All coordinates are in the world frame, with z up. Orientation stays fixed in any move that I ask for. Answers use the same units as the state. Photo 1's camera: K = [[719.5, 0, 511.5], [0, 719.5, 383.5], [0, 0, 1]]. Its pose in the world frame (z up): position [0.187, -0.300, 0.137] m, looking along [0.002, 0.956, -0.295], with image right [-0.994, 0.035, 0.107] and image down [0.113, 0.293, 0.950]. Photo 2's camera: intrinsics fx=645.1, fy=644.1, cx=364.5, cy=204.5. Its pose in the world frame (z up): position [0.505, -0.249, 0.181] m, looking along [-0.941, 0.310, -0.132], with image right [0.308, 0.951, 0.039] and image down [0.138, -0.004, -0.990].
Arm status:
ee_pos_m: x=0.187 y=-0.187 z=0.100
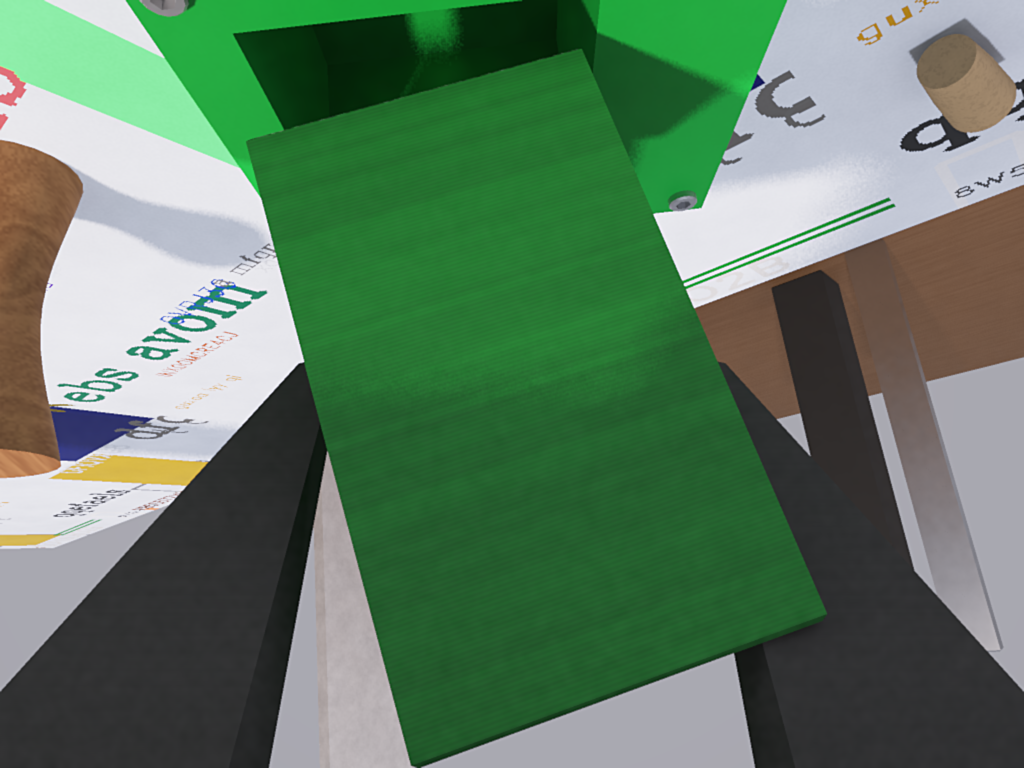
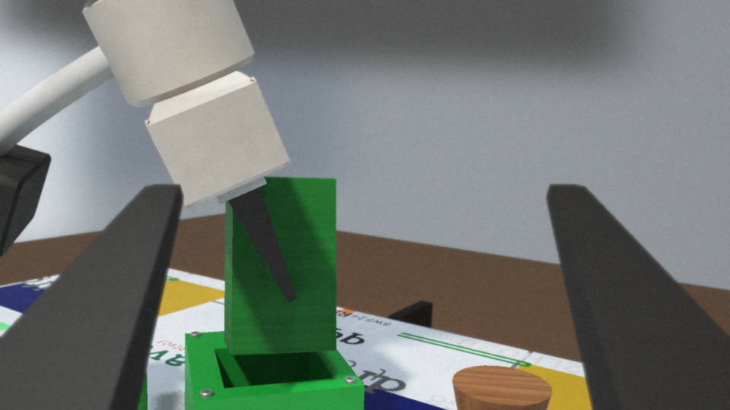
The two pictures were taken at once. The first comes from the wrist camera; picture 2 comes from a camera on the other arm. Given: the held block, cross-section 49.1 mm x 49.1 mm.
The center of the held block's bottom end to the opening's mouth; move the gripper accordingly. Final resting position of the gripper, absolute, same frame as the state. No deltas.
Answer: x=0.185 y=-0.190 z=0.091
